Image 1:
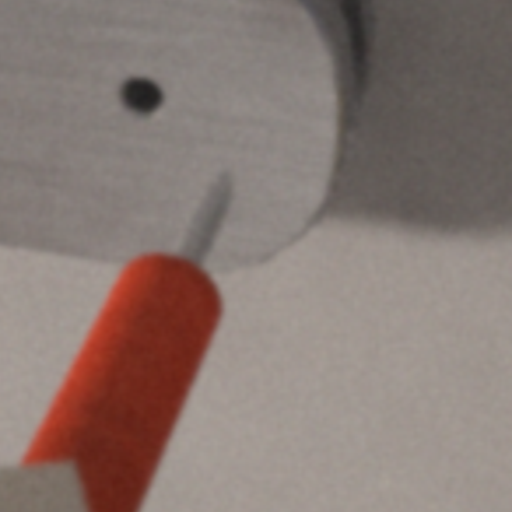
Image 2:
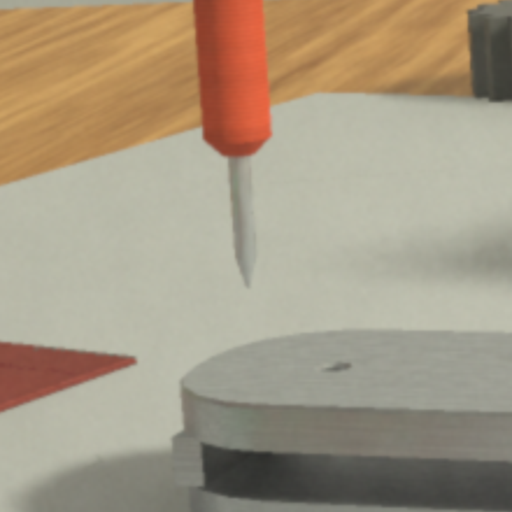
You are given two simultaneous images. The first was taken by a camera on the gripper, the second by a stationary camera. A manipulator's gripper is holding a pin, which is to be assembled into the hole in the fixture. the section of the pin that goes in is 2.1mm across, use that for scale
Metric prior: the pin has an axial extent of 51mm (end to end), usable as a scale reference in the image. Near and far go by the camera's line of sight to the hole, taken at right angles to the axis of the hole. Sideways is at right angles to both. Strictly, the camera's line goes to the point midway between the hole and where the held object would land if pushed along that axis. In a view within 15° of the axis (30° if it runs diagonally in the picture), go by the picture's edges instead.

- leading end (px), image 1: (229,170)
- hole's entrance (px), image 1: (142,98)
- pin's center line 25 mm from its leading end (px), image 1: (116,409)
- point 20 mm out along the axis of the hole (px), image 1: (52,256)
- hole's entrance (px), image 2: (333,367)
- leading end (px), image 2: (248,288)
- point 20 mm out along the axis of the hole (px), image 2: (318,161)
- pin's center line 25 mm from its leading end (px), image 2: (229,29)
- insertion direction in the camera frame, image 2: [0.06, 0.98, 0.20]
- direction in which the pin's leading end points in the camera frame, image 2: [0.05, 0.98, 0.20]
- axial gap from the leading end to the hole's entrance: 7.6 mm
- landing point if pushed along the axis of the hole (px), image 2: (254,364)
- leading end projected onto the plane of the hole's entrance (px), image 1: (255,113)
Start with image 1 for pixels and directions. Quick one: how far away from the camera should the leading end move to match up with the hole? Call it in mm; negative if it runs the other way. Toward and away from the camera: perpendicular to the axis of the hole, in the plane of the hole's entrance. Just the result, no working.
+3.2
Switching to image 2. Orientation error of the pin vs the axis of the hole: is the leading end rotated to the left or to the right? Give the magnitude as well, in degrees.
left, 0.5°
